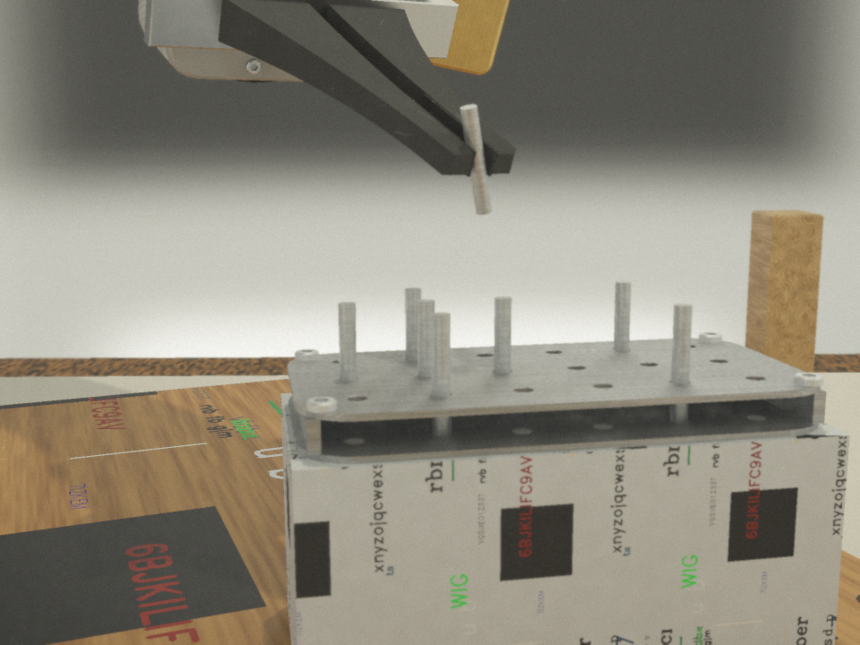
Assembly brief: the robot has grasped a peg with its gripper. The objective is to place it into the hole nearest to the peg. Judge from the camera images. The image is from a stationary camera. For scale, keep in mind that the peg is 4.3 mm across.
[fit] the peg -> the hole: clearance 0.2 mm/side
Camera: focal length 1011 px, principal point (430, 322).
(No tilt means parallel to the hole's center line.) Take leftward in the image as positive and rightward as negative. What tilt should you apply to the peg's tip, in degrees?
8°
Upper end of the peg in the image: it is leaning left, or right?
left
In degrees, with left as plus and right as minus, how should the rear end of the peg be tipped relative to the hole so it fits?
-8°
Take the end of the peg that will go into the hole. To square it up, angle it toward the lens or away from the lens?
Toward the lens
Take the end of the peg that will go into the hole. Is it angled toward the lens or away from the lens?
Away from the lens
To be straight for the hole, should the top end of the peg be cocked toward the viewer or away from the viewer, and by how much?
Away from the viewer, 16°
